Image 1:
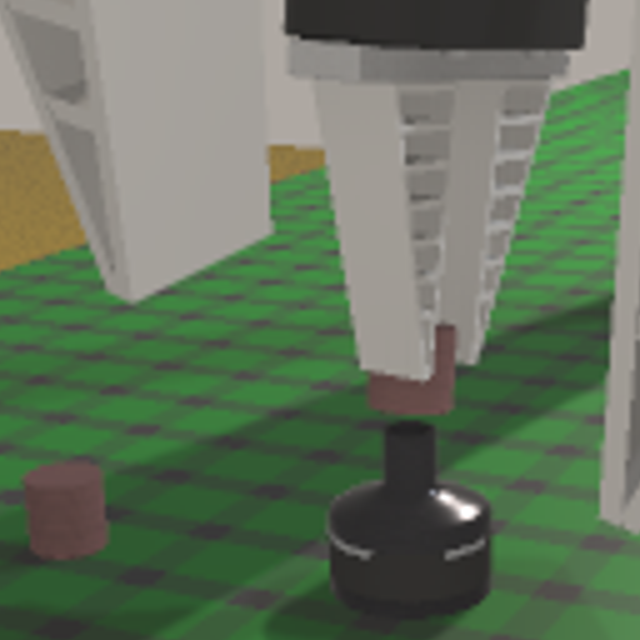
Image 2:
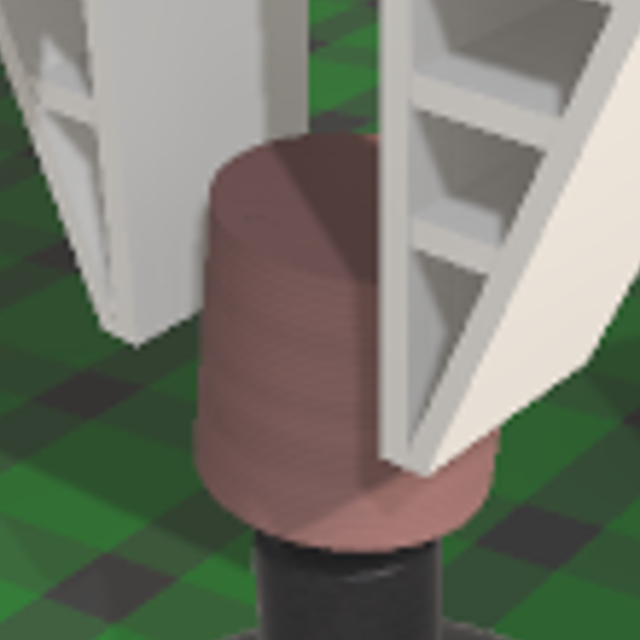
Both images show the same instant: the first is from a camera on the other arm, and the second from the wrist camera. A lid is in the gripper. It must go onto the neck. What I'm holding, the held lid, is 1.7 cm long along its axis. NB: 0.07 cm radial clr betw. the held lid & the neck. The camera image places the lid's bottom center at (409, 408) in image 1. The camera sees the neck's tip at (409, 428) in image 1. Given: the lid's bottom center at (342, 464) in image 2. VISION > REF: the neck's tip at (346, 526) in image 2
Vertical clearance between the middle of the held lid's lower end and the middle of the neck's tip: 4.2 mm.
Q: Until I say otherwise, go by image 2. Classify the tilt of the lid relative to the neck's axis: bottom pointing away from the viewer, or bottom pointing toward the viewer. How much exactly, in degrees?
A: 6° away
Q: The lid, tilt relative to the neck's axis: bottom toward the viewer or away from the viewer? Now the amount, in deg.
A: 6° away
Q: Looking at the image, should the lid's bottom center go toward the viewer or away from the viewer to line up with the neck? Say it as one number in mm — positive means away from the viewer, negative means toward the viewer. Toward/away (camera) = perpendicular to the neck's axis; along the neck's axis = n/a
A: 0
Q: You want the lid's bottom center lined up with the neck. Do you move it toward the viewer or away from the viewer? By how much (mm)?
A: 0 mm
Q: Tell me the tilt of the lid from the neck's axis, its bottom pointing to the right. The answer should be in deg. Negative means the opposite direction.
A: -7
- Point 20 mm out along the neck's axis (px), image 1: (408, 331)
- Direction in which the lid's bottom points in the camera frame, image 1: [-0.06, 0.97, 0.22]
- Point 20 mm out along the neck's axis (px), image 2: (332, 206)
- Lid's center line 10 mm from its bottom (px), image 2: (359, 314)
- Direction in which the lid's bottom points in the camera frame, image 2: [-0.08, 0.80, 0.59]
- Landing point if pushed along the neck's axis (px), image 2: (345, 527)
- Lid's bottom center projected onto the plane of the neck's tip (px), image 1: (409, 428)
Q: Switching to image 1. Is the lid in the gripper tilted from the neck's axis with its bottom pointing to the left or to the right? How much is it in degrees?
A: 4° left
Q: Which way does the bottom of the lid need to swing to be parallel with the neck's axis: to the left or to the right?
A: Right
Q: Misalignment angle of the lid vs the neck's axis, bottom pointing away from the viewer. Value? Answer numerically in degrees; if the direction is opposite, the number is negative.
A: -8
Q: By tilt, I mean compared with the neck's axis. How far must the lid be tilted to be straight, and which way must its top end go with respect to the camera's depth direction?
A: 8 degrees, top end toward the camera
